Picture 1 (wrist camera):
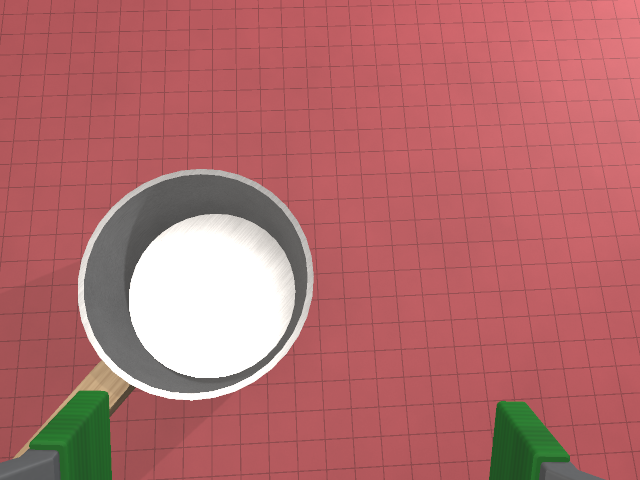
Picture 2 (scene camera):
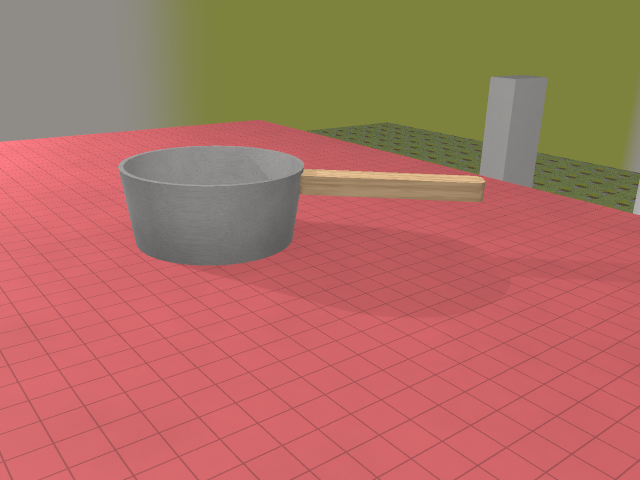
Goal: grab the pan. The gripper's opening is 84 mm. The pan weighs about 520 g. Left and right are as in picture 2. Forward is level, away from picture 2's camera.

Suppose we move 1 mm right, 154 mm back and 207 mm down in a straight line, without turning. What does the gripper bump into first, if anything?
Nothing
